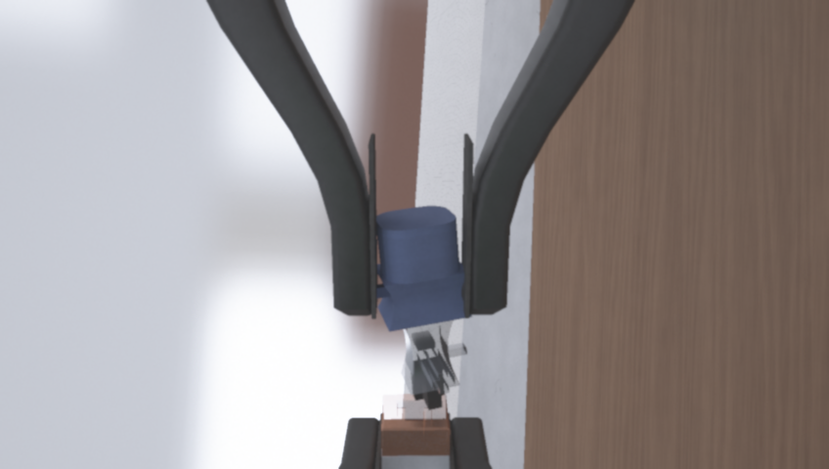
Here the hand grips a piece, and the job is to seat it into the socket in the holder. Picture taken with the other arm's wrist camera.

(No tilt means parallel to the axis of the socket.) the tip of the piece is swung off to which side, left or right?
right
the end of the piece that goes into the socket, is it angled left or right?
right
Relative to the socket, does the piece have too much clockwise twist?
No.
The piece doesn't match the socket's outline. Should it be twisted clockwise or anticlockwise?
clockwise
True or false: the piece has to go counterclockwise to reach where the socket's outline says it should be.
False.
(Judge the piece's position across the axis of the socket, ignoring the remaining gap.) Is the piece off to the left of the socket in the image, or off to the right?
It's off to the right.
